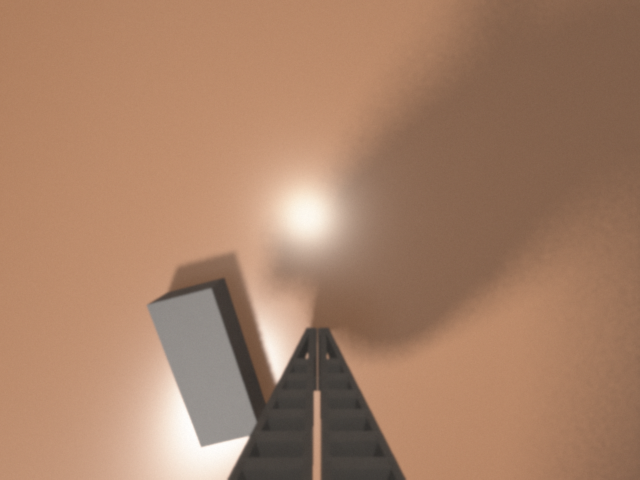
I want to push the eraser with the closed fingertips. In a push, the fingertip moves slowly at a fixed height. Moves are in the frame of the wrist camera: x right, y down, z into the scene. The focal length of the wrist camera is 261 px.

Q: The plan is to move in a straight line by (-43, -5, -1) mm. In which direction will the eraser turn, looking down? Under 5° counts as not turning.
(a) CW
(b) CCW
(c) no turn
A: b
